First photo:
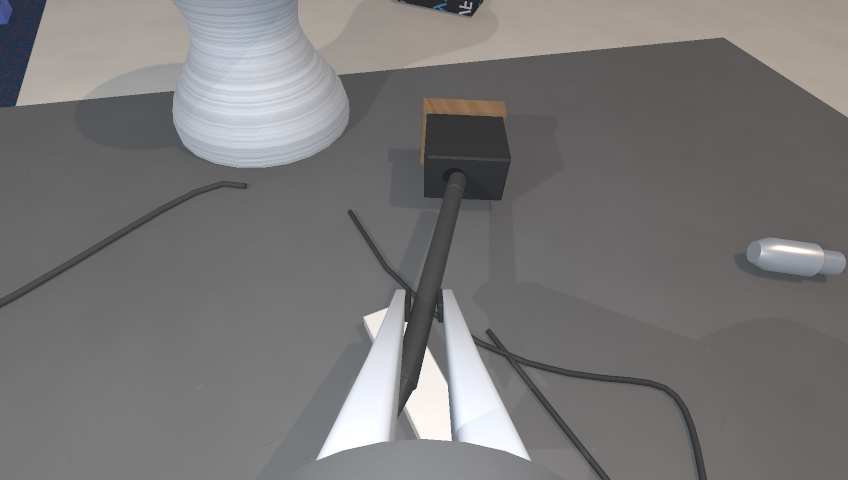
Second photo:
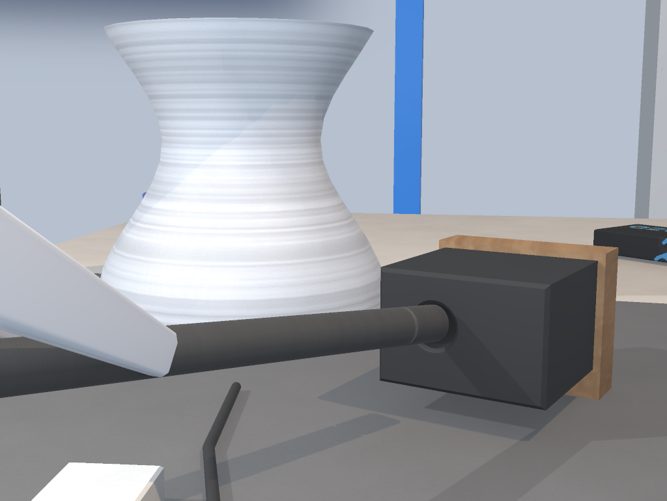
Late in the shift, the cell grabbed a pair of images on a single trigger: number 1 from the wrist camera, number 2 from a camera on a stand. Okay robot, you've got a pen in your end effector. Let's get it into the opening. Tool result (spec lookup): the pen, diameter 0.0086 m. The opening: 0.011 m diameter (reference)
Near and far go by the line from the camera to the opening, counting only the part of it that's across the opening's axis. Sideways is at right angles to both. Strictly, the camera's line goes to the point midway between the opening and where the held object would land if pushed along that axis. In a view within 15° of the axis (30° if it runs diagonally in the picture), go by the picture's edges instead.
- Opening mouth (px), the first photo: (454,177)
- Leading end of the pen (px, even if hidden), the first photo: (458,178)
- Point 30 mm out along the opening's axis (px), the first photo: (456,218)
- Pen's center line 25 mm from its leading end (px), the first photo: (450,206)
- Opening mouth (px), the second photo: (433,326)
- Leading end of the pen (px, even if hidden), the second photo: (436,322)
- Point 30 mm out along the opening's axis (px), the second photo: (371,355)
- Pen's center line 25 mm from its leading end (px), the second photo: (366,330)
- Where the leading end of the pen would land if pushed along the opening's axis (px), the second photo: (440,320)
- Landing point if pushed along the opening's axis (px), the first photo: (457,175)

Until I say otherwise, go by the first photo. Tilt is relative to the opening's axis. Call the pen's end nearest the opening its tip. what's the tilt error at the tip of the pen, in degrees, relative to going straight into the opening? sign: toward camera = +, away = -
-8.1°

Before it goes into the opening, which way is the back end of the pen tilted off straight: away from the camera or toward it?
The back end is tilted 8.1° toward the camera.

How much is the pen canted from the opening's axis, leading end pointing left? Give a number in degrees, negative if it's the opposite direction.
-10.6

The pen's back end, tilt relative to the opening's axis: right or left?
Left

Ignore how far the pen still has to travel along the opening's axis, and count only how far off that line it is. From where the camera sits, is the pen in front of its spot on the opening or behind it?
in front

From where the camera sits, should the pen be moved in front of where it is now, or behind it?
behind

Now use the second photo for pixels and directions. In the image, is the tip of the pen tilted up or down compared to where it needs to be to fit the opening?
down

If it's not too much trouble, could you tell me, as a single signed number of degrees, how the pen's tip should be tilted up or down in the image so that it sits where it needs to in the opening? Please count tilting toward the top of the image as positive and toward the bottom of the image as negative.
+11.2°

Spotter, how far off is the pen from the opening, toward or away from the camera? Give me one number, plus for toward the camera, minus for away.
+2 mm

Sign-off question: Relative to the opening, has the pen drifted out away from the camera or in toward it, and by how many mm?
In toward the camera, 2 mm
